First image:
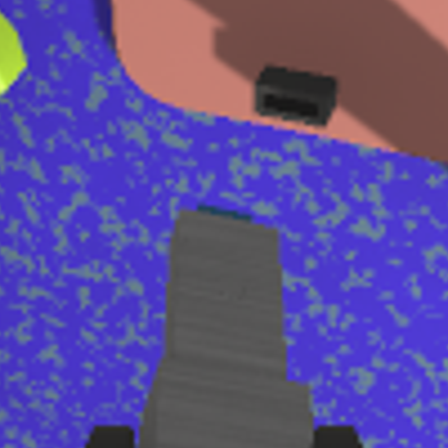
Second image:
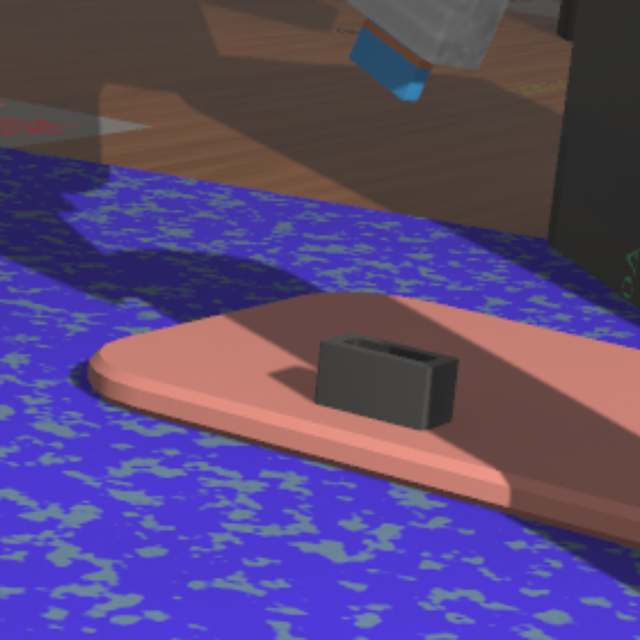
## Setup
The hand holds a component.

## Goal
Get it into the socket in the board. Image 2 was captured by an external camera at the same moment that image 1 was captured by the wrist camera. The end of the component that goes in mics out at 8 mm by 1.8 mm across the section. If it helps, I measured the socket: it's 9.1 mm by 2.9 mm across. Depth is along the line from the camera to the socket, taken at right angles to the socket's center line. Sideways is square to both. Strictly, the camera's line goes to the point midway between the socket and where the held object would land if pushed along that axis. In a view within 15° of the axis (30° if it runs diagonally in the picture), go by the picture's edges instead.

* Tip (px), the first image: (223, 213)
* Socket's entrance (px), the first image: (289, 105)
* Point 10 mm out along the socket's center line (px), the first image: (270, 140)
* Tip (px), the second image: (382, 80)
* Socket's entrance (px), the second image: (389, 349)
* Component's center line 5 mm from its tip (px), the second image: (404, 29)
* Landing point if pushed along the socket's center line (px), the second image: (353, 350)
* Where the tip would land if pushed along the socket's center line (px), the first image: (276, 119)

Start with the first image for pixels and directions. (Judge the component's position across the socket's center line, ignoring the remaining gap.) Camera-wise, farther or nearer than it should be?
Farther

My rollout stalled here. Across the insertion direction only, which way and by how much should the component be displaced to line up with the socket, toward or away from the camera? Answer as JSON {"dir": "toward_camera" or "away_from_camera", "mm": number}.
{"dir": "toward_camera", "mm": 3.7}

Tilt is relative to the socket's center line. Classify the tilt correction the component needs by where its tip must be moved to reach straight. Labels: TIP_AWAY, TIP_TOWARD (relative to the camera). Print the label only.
TIP_TOWARD

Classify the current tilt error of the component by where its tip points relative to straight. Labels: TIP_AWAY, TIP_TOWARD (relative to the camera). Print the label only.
TIP_AWAY

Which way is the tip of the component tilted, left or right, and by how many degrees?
Left, 18 degrees

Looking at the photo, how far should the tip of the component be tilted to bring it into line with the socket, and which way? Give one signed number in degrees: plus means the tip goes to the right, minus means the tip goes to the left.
18°

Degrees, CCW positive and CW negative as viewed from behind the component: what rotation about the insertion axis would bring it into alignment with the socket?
15°

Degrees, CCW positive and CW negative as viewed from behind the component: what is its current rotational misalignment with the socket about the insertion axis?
-15°

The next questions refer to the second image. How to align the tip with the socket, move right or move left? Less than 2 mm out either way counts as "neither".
Right

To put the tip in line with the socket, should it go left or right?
Right
